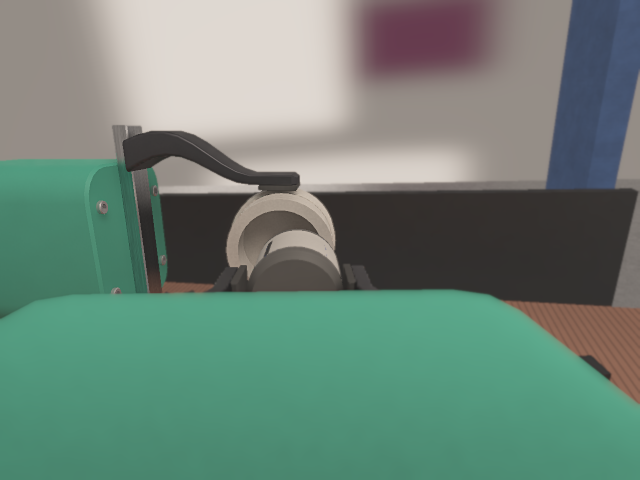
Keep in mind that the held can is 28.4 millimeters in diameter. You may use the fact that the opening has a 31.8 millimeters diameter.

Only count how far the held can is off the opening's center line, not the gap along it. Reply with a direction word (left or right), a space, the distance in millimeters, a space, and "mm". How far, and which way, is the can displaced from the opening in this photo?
right 7 mm

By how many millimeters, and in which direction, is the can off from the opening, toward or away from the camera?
2 mm away from the camera
